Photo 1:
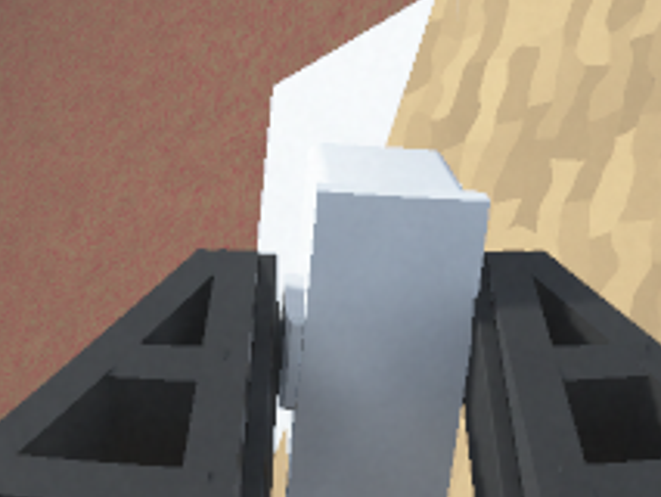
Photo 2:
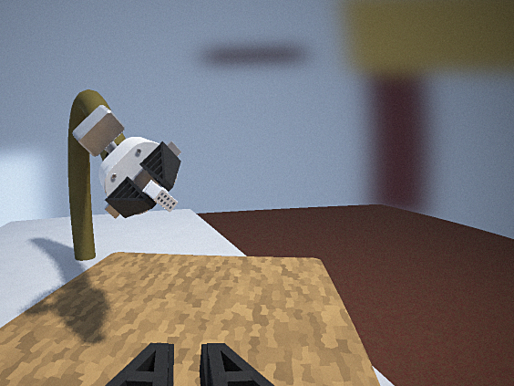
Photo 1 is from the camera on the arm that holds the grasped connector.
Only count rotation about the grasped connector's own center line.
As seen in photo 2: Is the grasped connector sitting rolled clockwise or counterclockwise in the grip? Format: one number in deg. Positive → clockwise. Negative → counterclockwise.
-5
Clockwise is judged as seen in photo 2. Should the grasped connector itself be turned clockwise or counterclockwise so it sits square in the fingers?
clockwise
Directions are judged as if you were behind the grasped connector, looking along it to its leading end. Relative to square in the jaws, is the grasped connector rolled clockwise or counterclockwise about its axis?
clockwise
